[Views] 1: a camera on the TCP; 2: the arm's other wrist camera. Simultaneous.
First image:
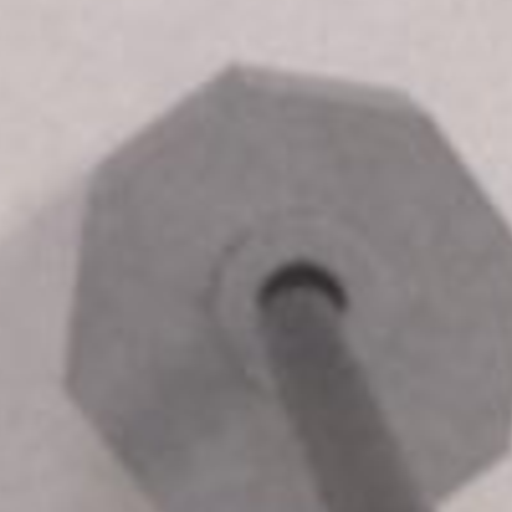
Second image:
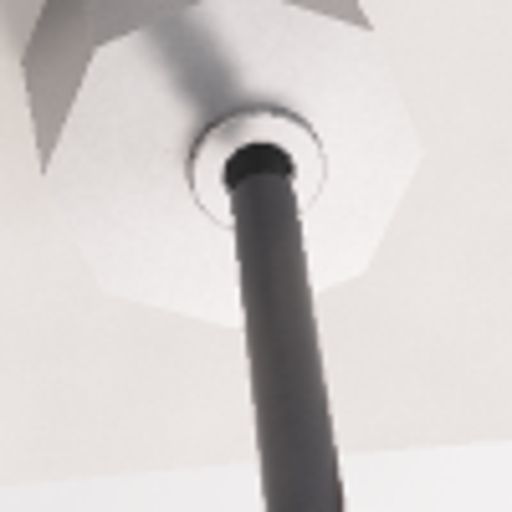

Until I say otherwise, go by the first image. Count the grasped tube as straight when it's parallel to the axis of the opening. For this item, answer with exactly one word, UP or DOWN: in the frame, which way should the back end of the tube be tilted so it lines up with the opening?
UP

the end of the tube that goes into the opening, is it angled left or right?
left

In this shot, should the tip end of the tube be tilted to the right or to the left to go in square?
It should be tilted to the right.

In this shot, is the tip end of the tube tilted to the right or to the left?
It's tilted to the left.

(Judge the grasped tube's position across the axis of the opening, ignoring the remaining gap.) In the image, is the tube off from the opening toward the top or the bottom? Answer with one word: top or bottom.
bottom

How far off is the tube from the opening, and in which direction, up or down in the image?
1 mm down
